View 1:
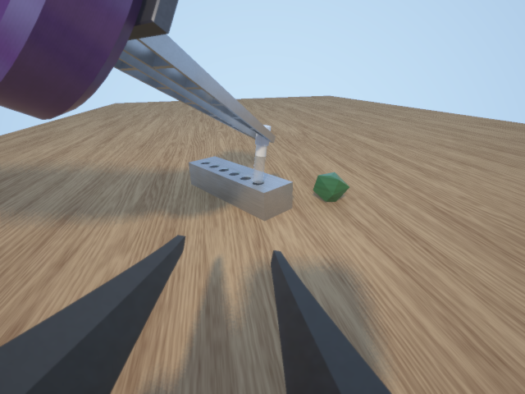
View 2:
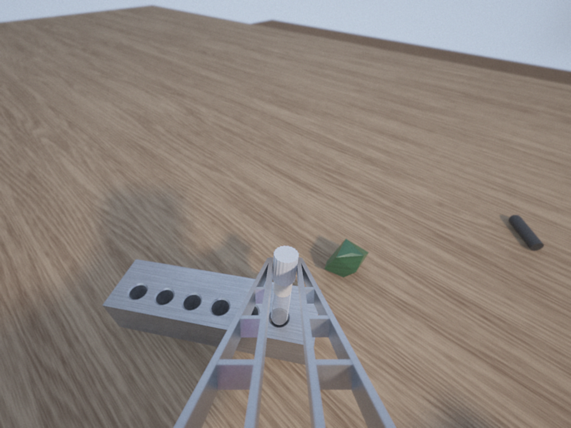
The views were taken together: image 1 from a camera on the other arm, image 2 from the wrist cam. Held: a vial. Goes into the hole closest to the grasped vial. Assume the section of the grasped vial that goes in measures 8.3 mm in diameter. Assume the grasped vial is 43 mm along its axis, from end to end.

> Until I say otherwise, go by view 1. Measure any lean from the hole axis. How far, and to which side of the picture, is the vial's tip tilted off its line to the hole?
8° to the left

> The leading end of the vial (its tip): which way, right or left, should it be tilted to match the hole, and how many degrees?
Right, 8°

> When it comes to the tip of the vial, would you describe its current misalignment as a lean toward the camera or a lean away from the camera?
Toward
